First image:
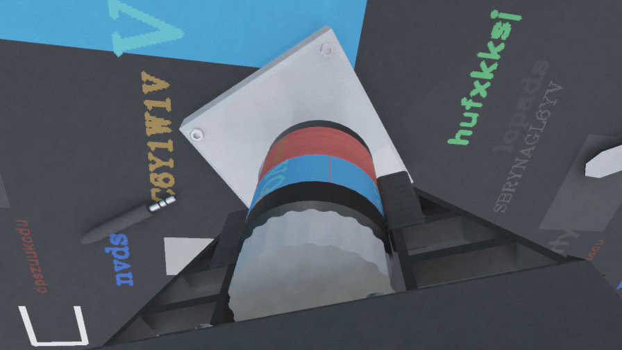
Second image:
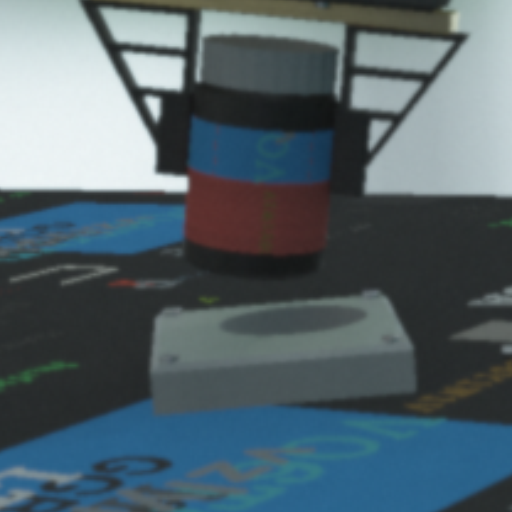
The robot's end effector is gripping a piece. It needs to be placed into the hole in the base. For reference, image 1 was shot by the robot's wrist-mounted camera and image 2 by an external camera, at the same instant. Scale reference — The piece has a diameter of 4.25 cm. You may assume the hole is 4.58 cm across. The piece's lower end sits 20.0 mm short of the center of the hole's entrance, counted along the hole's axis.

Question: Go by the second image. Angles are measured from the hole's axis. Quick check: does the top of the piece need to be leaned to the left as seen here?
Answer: Yes.

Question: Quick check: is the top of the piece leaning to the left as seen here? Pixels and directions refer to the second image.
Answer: No.

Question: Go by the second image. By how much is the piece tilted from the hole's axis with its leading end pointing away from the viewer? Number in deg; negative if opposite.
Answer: 3

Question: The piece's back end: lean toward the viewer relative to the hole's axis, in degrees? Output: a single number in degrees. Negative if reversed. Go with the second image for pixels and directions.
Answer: 3

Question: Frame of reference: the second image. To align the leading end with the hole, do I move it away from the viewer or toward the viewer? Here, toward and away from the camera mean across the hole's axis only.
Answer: away

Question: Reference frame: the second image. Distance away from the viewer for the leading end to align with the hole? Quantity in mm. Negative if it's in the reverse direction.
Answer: 14

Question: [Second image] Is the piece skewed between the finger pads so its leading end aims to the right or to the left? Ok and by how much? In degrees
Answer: 0 degrees

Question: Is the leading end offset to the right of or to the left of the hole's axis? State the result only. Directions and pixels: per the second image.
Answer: left

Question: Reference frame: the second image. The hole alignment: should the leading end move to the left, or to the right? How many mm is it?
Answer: 11 mm right

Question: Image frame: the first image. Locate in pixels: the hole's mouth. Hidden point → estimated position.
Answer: (307, 180)

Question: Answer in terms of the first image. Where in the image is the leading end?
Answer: (319, 167)

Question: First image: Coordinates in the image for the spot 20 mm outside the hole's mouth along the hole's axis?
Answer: (312, 204)

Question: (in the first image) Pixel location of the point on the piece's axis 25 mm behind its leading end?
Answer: (317, 204)

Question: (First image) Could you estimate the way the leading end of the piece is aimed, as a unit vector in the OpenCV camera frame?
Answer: [0.05, -0.51, 0.86]

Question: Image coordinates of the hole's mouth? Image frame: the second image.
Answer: (293, 319)

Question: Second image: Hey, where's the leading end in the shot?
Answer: (252, 265)

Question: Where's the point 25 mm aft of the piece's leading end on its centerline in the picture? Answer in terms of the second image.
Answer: (259, 183)

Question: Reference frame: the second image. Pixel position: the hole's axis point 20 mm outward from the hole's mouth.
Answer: (287, 255)

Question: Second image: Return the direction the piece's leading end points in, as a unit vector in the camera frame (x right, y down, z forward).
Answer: [-0.09, 0.98, 0.16]

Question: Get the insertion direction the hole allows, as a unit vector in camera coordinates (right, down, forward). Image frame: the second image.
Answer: [0.08, 0.99, 0.12]

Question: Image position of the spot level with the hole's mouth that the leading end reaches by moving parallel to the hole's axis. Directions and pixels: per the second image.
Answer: (257, 331)

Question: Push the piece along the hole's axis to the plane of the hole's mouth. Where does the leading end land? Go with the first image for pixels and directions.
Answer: (312, 147)

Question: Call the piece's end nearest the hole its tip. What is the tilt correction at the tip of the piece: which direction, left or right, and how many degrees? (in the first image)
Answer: Left, 10°

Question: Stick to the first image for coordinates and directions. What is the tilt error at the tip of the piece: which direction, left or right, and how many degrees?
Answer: Right, 10°
